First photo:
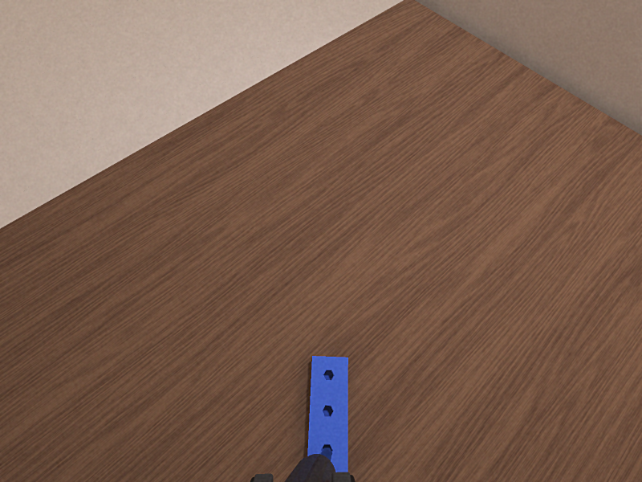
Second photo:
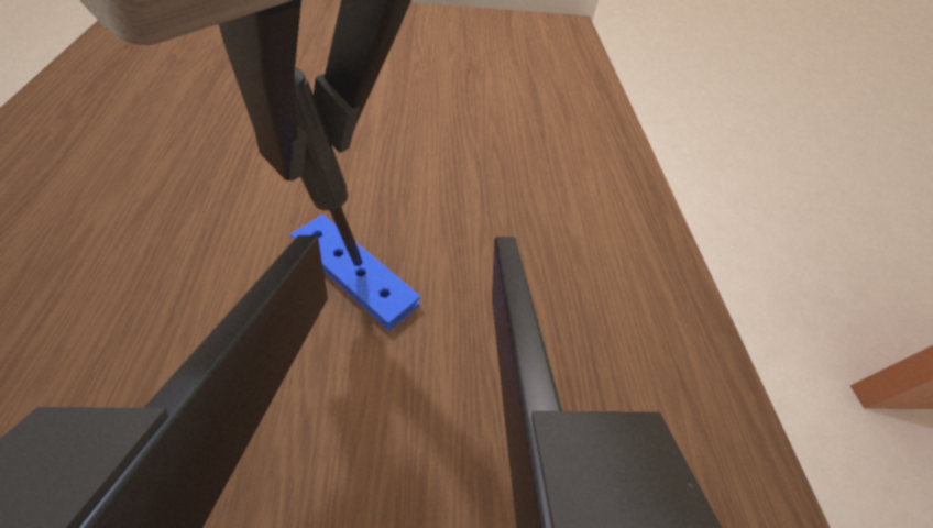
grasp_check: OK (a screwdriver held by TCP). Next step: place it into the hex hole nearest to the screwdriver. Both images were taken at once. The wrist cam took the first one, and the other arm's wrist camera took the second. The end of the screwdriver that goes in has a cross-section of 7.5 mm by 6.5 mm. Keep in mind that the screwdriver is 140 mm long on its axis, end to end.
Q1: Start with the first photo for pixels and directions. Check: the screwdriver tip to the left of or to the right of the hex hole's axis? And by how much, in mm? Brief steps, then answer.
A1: Tip at (327, 453), hex hole at (326, 450)
Gap along the axis ≈ 10.0 mm
Pushed straight in, it lands at (326, 449)
Its miss has a component of 0.0 px right
Scale that way ≈ 1.36 px/mm
Offset = 0.0 / 1.36 = 0.0 mm
Answer: 0.0 mm

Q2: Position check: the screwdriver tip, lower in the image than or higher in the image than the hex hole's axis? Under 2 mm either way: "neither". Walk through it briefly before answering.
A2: Tip at (327, 453), hex hole at (326, 450)
Gap along the axis ≈ 10.0 mm
Pushed straight in, it lands at (326, 449)
Its miss has a component of 1.5 px toward the top of the picture
Scale that way ≈ 1.64 px/mm
Offset = 1.5 / 1.64 = 0.9 mm
Answer: neither

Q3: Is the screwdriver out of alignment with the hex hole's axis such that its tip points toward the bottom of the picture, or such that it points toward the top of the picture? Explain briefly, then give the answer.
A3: Tip at (327, 453)
50 mm back along its center line: (319, 471)
If it were straight, that would be at (329, 480)
The difference has a component of 8.8 px toward the top of the picture
At about 2.28 px/mm, that's 8.8 / 2.28 = 3.9 mm
Its back end leans asin(3.9 / 50) = 4° that way, so its tip points toward the bottom of the picture
Answer: Down

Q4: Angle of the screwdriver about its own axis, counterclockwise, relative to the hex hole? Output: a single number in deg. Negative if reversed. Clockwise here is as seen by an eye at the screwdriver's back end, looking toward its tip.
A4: 3

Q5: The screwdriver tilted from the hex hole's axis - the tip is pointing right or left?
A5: Right

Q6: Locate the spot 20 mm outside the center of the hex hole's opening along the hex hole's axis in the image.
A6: (327, 459)

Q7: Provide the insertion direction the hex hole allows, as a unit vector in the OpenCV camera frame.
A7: [-0.01, 0.39, 0.92]

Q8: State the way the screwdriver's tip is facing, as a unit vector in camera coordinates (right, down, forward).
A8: [0.10, 0.46, 0.88]

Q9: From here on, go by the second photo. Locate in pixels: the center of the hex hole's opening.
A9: (360, 272)

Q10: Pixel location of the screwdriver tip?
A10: (358, 262)

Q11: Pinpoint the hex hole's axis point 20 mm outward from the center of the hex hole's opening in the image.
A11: (357, 254)

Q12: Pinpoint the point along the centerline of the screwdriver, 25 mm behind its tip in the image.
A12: (348, 240)

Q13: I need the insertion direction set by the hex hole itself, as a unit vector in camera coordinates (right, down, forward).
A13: [-0.08, 0.61, 0.79]

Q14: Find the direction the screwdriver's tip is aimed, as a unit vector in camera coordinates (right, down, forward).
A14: [0.05, 0.58, 0.81]

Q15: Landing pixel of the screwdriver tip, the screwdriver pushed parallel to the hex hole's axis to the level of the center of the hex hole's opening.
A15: (359, 271)
